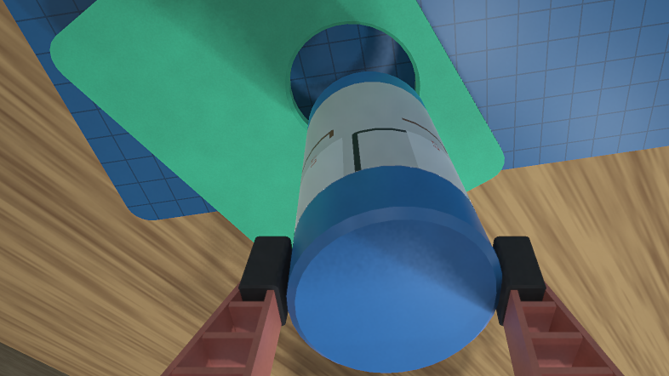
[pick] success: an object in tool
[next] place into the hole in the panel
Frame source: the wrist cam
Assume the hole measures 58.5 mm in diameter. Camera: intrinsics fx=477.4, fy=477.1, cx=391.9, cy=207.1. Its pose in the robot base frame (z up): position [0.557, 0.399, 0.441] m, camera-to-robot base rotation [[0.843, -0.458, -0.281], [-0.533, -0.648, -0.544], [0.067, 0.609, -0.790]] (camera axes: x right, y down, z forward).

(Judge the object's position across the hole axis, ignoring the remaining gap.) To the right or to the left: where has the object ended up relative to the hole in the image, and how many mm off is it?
To the right, 6.3 mm

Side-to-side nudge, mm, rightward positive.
-6.3 mm

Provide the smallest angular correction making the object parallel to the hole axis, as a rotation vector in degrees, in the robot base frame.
[4, -5, 0]

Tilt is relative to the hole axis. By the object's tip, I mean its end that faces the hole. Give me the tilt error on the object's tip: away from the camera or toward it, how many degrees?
Away from the camera, 6°

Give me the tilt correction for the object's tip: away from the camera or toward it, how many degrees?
Toward the camera, 6°

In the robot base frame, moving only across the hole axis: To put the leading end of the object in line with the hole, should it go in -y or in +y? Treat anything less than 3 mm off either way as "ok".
+y

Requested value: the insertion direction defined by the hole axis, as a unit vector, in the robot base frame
[0.00, 0.00, -1.00]

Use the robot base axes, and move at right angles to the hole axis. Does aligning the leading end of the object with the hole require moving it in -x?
Yes

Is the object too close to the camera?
No.

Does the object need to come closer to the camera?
Yes.

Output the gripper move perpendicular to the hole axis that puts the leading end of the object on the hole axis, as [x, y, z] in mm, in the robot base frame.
[-1.7, 9.0, 0.0]

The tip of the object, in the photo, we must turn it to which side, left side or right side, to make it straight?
right

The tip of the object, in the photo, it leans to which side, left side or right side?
left
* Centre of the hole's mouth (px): (353, 90)
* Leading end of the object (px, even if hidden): (369, 130)
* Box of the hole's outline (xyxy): [289, 25, 416, 145]
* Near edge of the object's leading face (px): (367, 75)
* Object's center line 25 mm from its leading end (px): (373, 155)
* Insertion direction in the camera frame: [-0.07, -0.61, 0.79]
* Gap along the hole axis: 26.6 mm
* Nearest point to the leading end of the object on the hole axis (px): (353, 116)
